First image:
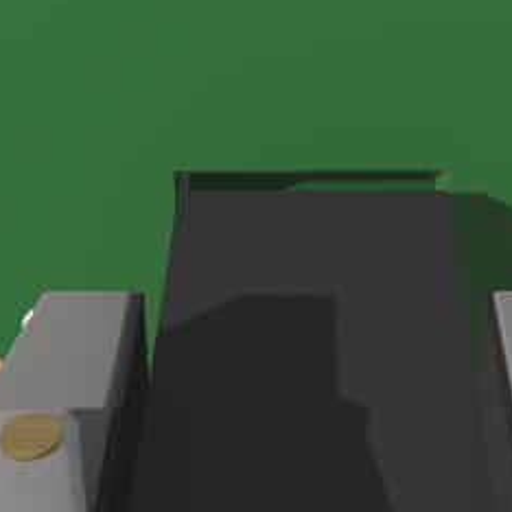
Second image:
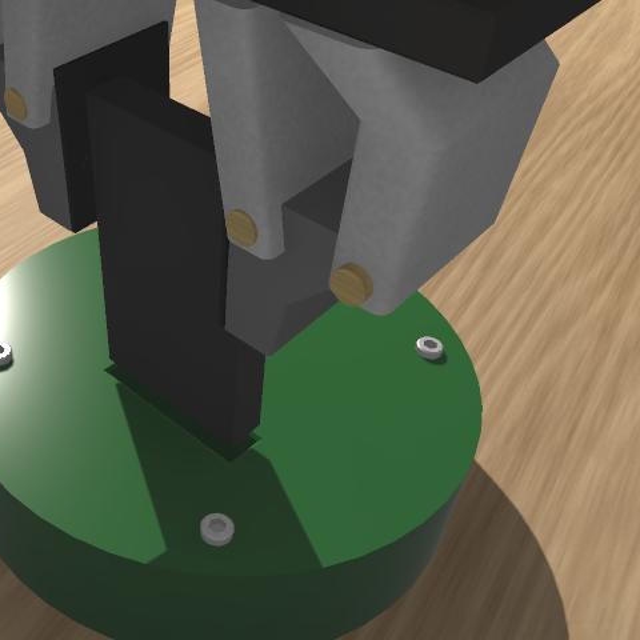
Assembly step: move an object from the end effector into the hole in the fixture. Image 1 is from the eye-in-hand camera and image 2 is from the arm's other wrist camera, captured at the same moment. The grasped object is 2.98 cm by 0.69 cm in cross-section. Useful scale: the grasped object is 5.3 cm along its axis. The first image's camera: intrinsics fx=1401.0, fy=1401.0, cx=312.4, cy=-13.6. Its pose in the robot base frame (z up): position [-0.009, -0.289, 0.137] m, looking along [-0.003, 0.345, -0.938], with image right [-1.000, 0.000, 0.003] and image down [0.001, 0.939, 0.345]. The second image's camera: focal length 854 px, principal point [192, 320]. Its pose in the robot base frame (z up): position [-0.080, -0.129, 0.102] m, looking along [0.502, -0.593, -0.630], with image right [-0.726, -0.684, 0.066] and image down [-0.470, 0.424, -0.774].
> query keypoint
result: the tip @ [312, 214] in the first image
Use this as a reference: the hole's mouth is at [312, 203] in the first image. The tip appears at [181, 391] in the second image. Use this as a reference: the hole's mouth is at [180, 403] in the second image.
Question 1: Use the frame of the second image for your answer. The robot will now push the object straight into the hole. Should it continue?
No. Tilt the object's back end 4 degrees right and 4 degrees away from the camera, pivoting on its tip. Then guide it straight in.

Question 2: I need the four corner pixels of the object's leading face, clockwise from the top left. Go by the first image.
[178, 188], [447, 188], [444, 240], [181, 240]

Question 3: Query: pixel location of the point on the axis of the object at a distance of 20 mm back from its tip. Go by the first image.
[312, 331]

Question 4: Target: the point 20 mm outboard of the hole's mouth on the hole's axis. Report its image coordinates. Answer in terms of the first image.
[312, 300]

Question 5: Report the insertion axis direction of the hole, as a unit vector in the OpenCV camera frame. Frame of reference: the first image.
[0.00, -0.35, 0.94]

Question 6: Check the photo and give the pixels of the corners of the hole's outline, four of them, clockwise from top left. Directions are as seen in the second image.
[107, 370], [136, 352], [258, 438], [230, 460]

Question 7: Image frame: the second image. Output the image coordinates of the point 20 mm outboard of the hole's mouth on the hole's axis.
[187, 315]

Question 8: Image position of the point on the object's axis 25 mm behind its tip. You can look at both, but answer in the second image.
[180, 282]

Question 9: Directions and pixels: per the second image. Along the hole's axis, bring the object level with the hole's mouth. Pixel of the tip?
[180, 403]

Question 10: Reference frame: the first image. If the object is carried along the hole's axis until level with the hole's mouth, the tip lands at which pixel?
[312, 202]
